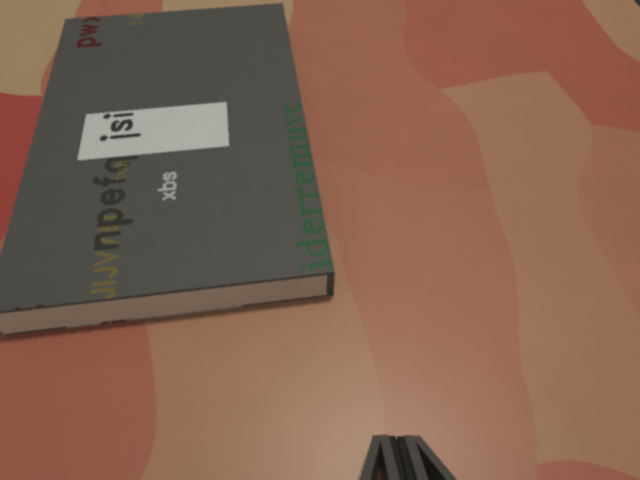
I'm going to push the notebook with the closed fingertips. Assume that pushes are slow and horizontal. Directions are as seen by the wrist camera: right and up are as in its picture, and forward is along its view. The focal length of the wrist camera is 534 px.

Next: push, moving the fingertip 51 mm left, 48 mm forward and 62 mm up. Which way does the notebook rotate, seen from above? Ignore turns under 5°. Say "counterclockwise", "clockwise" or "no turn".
no turn
